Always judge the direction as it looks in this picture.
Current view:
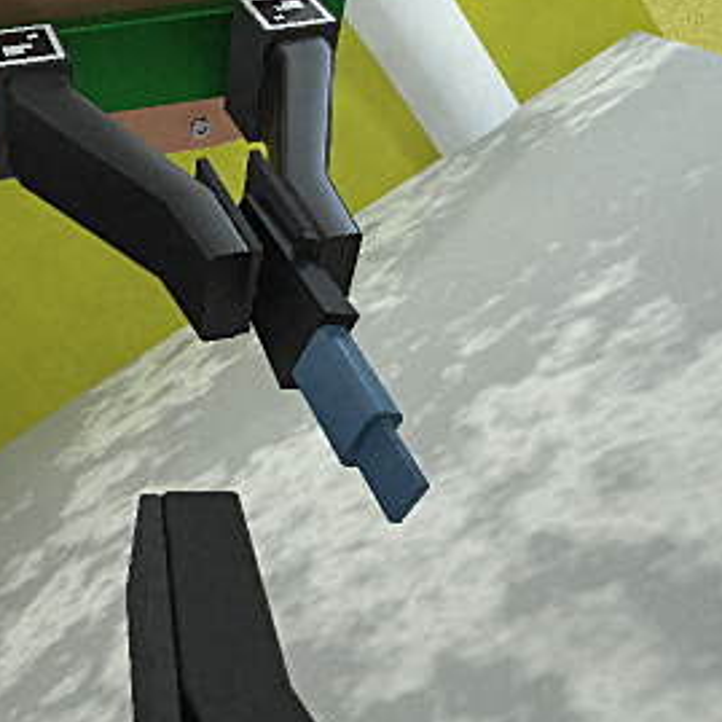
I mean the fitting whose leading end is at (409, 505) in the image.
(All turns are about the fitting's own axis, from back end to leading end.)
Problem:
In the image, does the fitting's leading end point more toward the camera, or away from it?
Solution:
toward

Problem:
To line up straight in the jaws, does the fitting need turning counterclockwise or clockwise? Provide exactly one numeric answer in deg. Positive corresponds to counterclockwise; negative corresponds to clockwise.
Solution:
18

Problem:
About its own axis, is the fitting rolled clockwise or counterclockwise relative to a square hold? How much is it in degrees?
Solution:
18° clockwise
